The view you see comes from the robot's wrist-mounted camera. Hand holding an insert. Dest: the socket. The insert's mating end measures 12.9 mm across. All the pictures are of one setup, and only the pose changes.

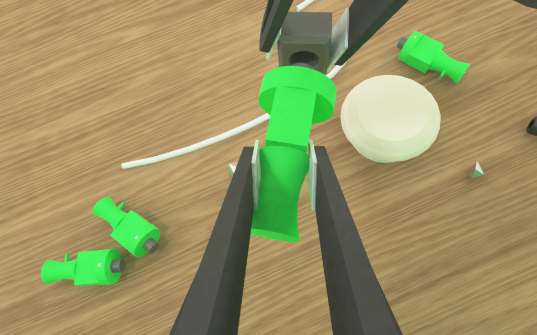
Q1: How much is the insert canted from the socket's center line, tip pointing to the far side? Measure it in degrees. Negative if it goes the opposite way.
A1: -0.2
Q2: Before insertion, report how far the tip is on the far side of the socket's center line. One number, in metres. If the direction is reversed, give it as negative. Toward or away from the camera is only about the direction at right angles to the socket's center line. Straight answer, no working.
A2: -0.008
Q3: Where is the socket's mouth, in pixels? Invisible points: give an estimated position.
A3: [304, 61]
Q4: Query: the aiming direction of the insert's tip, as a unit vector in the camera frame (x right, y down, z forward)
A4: [0.19, -0.93, 0.31]
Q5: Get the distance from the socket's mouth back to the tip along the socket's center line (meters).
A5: 0.011 m

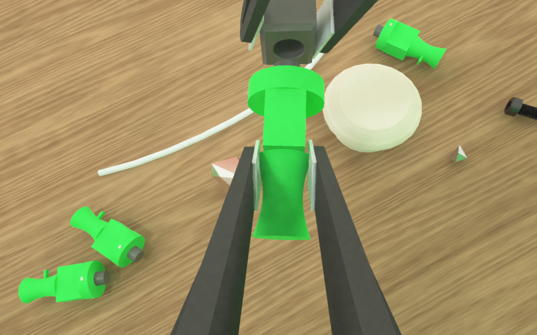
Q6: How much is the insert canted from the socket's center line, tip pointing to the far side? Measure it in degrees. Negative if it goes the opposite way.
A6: -3.3
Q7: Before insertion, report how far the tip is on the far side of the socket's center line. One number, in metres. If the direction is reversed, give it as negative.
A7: -0.002
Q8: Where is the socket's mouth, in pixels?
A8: [288, 49]
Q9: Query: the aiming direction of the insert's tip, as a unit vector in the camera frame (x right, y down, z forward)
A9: [0.04, -0.97, 0.26]
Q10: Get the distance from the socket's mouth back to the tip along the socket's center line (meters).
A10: 0.011 m

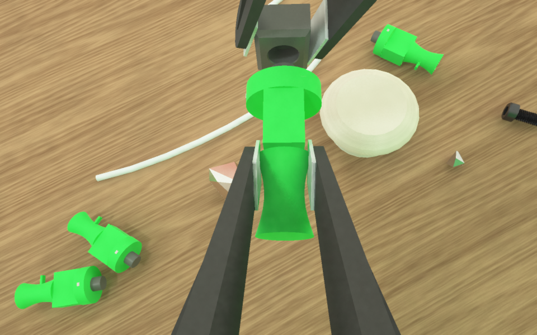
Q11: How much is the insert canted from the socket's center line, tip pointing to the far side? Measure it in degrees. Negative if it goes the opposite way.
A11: 0.0
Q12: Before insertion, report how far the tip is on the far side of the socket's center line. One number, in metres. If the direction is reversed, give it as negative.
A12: 0.000
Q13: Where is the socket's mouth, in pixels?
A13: [283, 55]
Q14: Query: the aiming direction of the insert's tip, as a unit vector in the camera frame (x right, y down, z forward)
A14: [0.01, -0.94, 0.33]
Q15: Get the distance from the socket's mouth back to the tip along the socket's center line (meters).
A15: 0.008 m

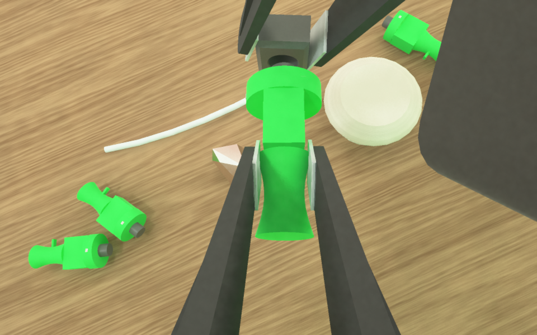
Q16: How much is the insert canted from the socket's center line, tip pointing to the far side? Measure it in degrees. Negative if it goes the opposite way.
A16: 5.7
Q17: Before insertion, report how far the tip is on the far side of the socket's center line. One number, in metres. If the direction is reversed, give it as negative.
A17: -0.008
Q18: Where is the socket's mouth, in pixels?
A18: [283, 63]
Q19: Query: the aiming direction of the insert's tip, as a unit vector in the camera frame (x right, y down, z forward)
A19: [0.01, -0.94, 0.33]
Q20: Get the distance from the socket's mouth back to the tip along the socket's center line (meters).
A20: 0.008 m

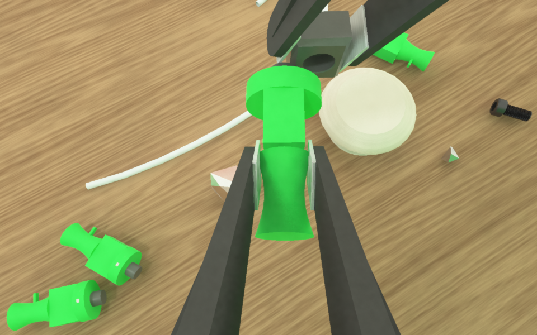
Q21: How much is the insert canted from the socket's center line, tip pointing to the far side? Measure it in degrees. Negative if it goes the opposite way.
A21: 1.8
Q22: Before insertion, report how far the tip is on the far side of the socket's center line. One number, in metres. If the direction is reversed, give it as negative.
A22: 0.001
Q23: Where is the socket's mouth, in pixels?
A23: [318, 64]
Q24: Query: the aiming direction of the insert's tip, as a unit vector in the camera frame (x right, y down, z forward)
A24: [0.01, -0.94, 0.33]
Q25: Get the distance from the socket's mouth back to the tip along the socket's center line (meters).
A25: 0.001 m

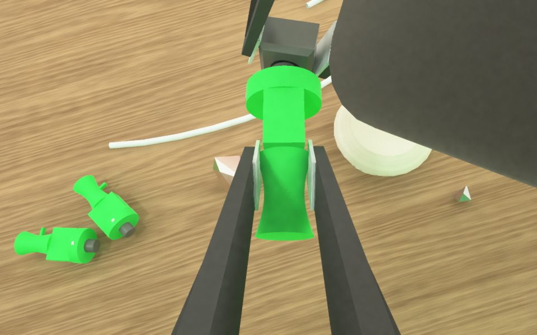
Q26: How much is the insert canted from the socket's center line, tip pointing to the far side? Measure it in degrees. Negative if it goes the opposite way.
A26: 2.9
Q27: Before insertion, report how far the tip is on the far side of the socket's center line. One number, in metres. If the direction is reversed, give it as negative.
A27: -0.002
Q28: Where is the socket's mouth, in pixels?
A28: [286, 70]
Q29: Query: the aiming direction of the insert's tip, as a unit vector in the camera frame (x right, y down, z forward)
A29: [0.01, -0.94, 0.33]
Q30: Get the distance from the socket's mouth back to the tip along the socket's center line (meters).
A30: 0.002 m

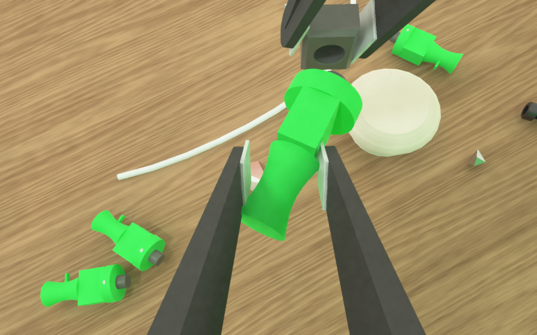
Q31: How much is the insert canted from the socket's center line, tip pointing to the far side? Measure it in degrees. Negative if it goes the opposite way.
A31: 7.5
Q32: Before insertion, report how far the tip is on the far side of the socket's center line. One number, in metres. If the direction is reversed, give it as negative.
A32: 0.000
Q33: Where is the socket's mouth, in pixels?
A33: [329, 55]
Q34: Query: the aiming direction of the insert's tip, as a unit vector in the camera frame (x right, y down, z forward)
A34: [0.45, -0.83, 0.32]
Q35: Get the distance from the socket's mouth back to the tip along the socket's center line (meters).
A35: 0.014 m

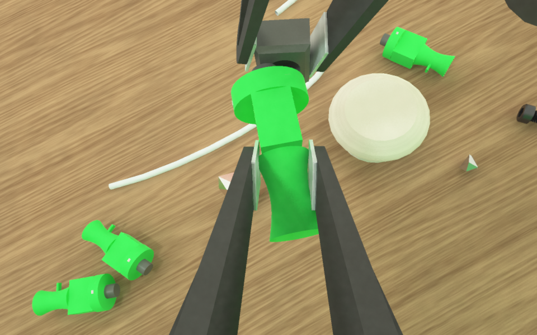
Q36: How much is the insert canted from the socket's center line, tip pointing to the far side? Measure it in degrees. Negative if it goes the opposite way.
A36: -0.8
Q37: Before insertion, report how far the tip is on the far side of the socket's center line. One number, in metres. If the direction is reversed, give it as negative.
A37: -0.003
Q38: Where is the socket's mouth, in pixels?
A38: [284, 70]
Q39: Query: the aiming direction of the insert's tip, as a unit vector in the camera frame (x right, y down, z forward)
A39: [-0.18, -0.93, 0.31]
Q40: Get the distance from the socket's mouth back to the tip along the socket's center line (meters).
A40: 0.002 m
